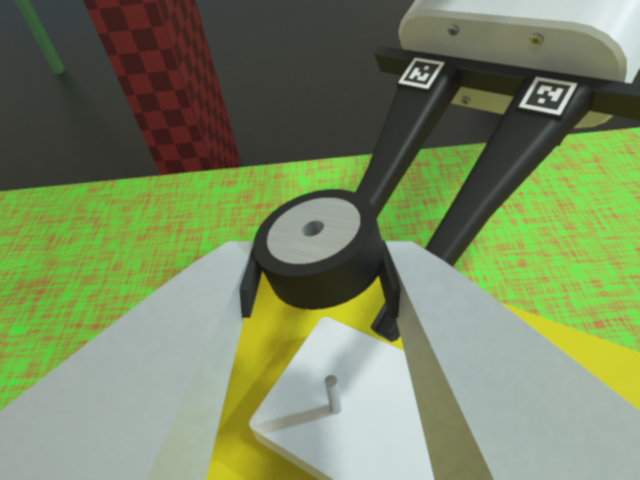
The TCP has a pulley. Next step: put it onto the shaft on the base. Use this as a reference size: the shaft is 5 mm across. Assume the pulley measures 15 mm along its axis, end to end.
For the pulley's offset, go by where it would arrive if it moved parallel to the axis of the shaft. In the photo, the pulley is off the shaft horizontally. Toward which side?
The right side
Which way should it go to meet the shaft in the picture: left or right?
Left
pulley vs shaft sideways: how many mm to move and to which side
5 mm, left
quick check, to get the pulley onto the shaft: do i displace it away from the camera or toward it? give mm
toward the camera, 10 mm
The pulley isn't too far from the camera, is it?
Yes, it is.
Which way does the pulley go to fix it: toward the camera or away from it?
Toward the camera, 10 mm.
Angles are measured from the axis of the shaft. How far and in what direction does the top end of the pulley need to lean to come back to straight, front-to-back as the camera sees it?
5° toward the camera
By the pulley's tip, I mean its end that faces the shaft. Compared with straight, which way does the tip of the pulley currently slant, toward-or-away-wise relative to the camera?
Toward the camera
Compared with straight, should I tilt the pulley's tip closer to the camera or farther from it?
Farther from the camera.
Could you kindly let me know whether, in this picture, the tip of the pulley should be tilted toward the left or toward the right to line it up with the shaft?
The tip should be tilted toward the left.
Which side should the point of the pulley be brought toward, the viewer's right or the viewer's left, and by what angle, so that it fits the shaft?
The viewer's left, 10°
